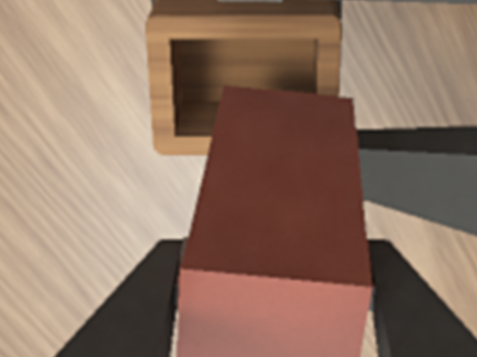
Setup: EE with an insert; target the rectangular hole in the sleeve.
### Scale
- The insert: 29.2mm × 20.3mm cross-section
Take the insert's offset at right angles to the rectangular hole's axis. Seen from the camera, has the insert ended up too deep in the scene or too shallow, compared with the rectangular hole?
Too deep
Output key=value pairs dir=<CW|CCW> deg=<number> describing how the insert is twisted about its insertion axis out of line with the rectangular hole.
dir=CW deg=5
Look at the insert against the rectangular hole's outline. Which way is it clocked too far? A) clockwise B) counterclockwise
A
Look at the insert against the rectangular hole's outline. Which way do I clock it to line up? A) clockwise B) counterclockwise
B
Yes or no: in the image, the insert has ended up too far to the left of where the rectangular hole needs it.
No
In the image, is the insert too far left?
No
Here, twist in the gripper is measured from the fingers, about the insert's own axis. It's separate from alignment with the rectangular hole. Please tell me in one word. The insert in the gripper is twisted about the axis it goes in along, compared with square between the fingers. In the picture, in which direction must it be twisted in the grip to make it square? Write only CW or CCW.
CCW
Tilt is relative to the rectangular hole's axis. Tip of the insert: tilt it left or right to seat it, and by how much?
Left by 2°
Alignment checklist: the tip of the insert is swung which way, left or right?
right
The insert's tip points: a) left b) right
b
